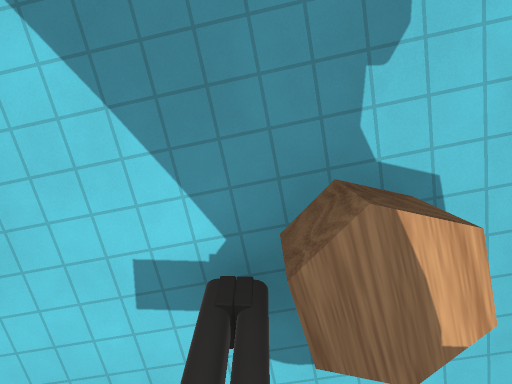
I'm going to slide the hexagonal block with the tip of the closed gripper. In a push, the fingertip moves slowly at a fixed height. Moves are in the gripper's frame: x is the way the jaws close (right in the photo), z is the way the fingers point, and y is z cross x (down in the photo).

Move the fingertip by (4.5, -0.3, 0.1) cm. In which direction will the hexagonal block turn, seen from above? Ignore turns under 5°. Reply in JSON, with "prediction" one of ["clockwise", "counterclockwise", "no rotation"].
{"prediction": "counterclockwise"}
